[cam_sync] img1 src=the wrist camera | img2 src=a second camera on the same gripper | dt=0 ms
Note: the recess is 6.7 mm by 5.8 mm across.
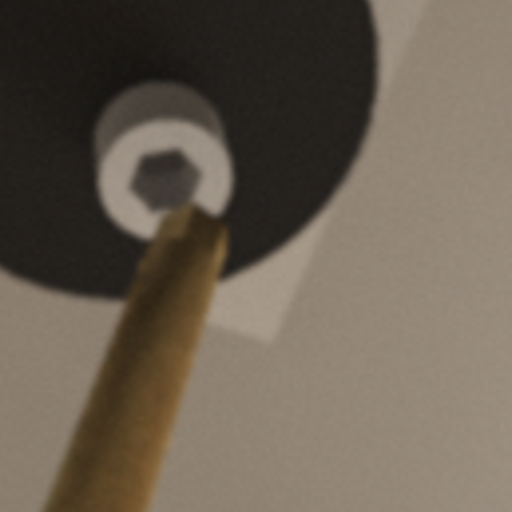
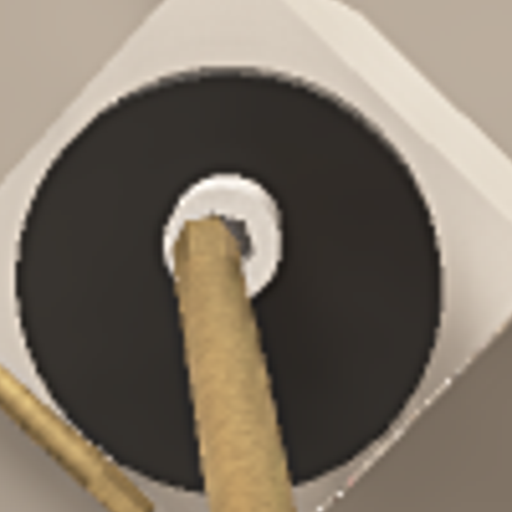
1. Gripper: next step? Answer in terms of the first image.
Swing the held driver's tail end 10 degrees right and 10 degrees to the far side, pivoting on its leading end. Roll it 17 degrees clockwise, as seen from its tail end. Shift the held driver 1.4 mm left and 1.3 mm to the near side. Then push it straight in.
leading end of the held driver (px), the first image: (192, 235)
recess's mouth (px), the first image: (165, 180)
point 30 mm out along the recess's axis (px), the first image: (195, 347)
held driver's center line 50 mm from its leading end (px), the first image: (107, 479)
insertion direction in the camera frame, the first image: [0.03, -0.46, 0.89]
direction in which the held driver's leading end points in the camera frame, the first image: [0.23, -0.34, 0.91]
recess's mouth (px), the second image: (222, 245)
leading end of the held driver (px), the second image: (204, 244)
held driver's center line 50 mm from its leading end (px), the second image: (248, 487)
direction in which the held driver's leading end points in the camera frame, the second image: [-0.13, -0.49, 0.86]
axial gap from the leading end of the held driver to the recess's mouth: 8.8 mm
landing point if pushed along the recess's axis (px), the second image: (210, 229)
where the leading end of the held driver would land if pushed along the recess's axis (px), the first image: (184, 190)

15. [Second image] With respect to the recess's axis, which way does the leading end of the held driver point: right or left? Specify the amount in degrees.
left, 7 degrees

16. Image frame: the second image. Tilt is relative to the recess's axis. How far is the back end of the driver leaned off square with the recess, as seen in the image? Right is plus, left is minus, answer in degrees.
7°
